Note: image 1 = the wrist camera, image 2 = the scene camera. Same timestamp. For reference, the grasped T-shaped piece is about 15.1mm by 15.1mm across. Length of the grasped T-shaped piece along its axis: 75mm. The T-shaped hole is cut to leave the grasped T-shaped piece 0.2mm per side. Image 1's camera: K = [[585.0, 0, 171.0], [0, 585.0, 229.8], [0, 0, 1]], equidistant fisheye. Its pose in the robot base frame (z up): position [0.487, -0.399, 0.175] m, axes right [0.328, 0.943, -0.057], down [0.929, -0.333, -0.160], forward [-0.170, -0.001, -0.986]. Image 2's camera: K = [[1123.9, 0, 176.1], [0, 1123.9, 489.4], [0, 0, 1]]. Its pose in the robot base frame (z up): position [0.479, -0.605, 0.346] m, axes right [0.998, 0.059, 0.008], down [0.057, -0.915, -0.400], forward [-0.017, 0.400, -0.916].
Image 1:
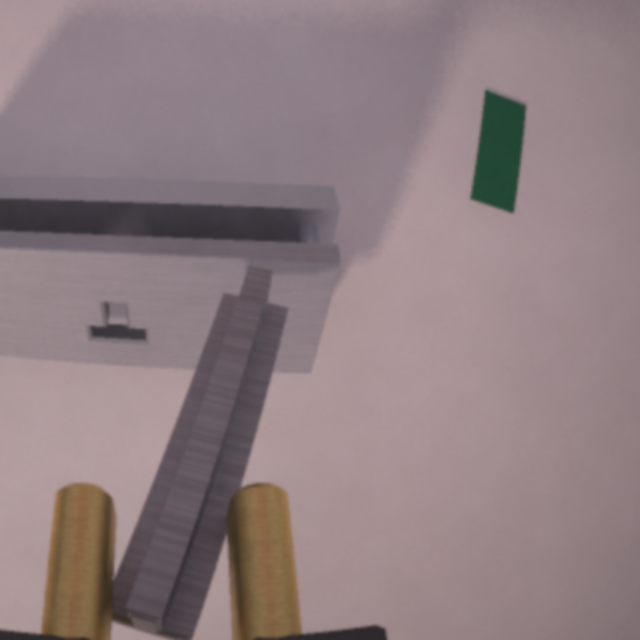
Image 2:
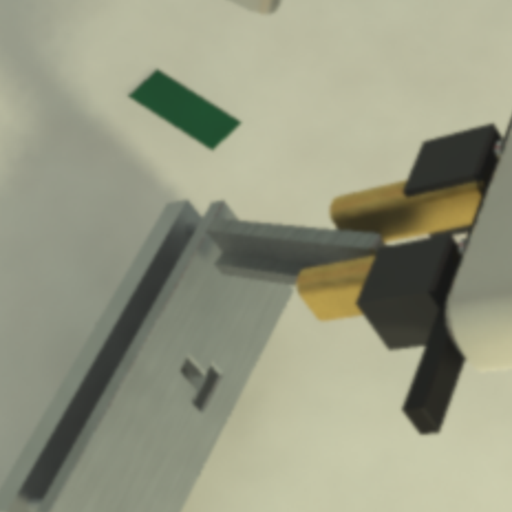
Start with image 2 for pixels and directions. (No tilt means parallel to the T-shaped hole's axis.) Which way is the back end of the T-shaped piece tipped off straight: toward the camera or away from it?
The back end is tipped toward the camera.

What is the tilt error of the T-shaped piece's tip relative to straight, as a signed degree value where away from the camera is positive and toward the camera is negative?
+9.5°

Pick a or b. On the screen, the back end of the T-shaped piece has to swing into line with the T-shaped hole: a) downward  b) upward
b

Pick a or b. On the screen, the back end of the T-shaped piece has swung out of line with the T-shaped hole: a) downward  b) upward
a

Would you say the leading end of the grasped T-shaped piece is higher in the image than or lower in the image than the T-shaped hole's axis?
higher

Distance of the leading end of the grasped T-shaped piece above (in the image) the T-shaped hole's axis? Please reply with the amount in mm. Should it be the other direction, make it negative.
44

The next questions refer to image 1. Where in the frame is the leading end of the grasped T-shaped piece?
(258, 289)

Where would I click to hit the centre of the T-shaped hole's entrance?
(116, 323)

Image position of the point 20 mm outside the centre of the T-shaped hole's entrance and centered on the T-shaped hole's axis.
(105, 384)

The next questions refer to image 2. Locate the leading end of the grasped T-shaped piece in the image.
(221, 240)

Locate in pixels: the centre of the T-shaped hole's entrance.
(198, 378)

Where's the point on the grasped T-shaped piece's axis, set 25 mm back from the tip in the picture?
(270, 246)

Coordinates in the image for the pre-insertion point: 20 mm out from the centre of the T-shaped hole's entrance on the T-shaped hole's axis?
(243, 376)

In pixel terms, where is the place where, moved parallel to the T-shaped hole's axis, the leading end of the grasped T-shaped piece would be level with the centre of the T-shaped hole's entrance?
(198, 244)

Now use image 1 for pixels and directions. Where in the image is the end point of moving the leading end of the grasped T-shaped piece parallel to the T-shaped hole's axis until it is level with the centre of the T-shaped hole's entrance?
(256, 257)
